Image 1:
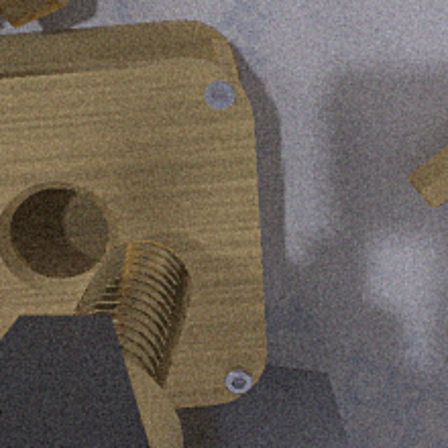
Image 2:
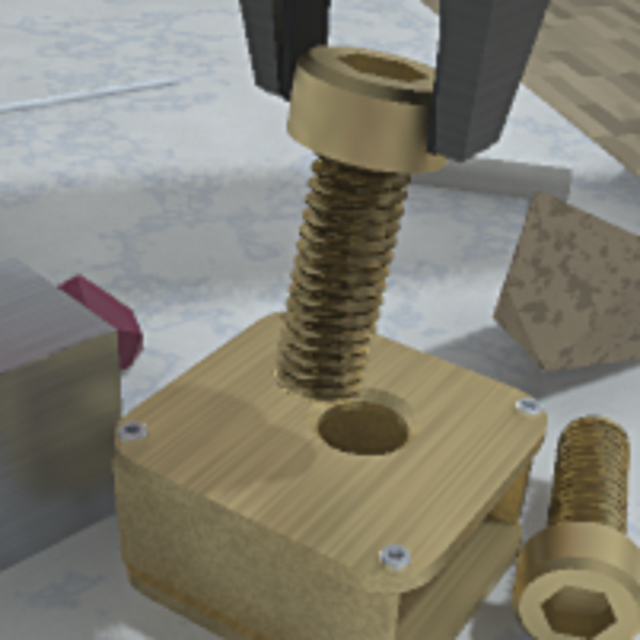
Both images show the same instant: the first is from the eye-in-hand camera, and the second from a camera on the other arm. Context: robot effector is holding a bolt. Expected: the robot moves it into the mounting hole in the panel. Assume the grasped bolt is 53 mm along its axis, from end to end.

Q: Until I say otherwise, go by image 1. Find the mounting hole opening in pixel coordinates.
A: (58, 238)
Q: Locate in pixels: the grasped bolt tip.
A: (144, 283)
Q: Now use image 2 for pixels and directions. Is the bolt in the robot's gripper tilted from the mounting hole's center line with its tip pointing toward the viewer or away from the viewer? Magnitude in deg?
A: 7° toward
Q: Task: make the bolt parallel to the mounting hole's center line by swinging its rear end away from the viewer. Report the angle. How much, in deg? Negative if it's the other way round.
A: -7
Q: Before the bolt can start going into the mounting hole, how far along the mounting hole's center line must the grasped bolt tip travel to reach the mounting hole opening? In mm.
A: 16 mm
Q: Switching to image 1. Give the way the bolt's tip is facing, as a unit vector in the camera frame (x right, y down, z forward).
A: [0.17, -0.30, 0.94]
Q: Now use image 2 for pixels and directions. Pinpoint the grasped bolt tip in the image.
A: (317, 383)
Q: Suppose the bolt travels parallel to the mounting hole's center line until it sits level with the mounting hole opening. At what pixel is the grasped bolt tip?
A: (313, 457)
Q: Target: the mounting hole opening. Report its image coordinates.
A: (364, 420)
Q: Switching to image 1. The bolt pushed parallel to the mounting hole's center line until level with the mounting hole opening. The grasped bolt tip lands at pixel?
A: (145, 239)
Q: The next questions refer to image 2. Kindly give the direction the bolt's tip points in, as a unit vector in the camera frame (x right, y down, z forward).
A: [-0.20, 0.83, 0.52]
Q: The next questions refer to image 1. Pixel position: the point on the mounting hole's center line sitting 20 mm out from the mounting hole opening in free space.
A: (46, 294)
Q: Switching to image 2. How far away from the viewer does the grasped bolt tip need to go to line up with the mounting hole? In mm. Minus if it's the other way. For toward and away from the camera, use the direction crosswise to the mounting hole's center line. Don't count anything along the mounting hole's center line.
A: +13
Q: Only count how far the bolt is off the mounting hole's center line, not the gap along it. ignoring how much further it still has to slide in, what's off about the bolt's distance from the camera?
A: it's too close
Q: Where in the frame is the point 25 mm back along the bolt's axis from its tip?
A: (345, 246)
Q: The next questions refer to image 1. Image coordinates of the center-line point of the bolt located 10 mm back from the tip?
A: (132, 312)
